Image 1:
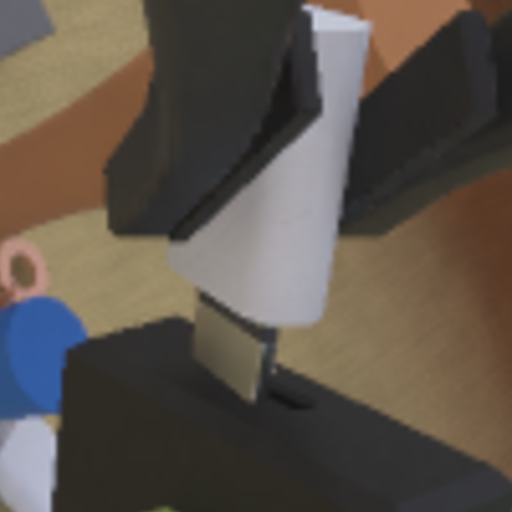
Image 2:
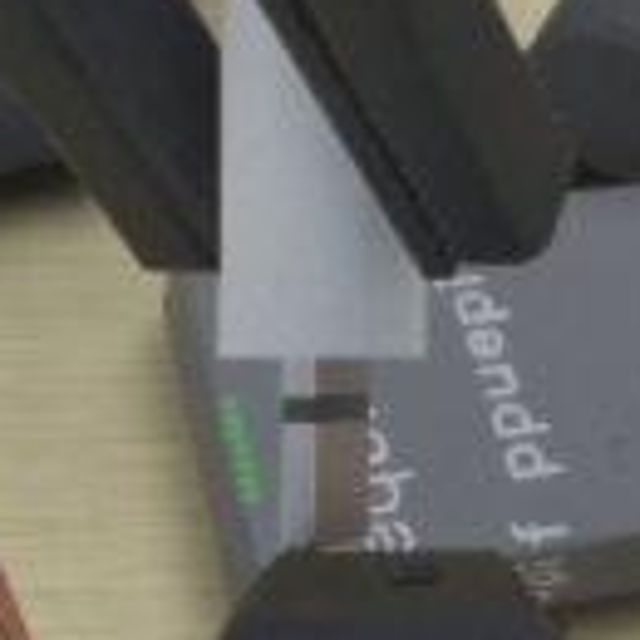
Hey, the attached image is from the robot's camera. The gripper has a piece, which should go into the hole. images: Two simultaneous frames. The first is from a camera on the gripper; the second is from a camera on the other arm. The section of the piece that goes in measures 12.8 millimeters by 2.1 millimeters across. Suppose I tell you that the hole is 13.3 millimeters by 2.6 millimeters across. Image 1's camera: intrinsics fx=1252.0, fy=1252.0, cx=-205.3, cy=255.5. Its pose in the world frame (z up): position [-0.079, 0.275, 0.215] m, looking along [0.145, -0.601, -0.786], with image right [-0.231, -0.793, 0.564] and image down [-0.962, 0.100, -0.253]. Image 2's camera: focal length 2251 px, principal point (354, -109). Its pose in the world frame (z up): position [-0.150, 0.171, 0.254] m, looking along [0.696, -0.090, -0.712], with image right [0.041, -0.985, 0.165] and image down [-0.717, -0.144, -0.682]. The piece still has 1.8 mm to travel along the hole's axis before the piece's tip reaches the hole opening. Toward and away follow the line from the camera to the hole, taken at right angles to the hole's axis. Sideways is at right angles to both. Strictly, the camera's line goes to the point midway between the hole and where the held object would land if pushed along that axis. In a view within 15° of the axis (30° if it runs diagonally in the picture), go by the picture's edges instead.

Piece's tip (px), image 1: (227, 377)
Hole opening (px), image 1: (257, 381)
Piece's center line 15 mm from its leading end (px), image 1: (245, 251)
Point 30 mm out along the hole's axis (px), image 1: (295, 126)
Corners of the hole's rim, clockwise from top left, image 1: (204, 361), (220, 357), (313, 403), (297, 408)
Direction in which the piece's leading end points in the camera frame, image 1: [0.00, 0.93, 0.36]
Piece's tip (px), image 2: (327, 543)
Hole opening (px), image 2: (412, 574)
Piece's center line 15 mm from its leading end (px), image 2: (327, 292)
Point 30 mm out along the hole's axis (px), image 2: (408, 81)
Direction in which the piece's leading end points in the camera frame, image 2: [0.00, 0.98, -0.21]
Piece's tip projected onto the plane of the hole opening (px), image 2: (327, 574)
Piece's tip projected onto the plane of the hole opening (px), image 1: (225, 392)

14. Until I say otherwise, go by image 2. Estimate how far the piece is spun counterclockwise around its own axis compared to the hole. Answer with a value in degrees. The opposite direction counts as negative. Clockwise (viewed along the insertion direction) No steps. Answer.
-15

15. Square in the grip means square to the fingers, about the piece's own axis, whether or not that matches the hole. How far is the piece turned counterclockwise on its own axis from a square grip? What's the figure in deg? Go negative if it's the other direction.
15
